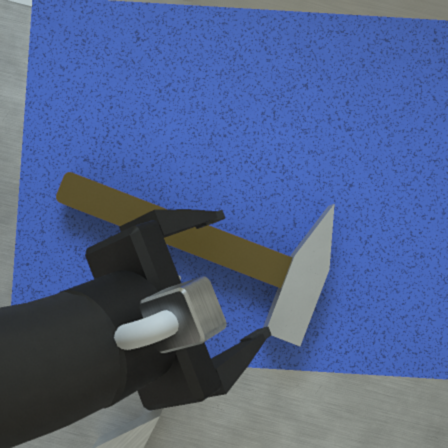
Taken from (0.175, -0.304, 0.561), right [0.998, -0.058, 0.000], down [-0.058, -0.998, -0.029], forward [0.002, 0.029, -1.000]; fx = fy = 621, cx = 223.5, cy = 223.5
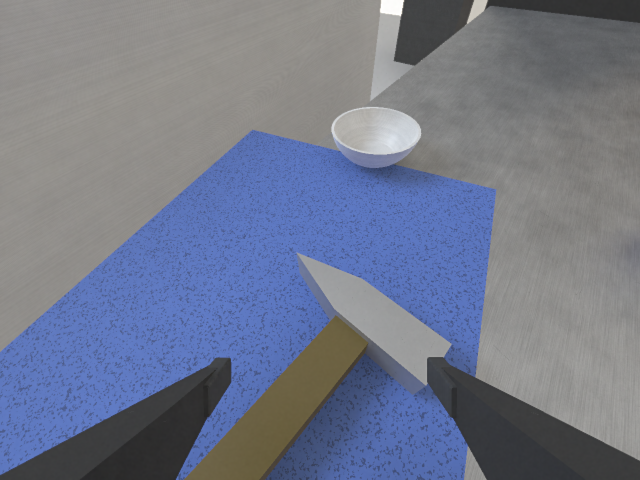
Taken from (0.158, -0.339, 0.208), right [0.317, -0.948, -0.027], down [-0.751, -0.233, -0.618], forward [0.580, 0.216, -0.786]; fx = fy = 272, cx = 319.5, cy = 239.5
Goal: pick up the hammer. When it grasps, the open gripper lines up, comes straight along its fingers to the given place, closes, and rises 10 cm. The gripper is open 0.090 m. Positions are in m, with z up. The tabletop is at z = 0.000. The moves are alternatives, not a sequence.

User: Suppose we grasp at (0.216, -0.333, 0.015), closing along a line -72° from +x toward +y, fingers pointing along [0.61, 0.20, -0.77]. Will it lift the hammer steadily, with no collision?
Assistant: No

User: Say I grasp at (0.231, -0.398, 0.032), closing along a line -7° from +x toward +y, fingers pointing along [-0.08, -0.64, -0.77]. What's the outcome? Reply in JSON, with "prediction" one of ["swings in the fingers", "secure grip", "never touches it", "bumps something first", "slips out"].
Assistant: {"prediction": "slips out"}
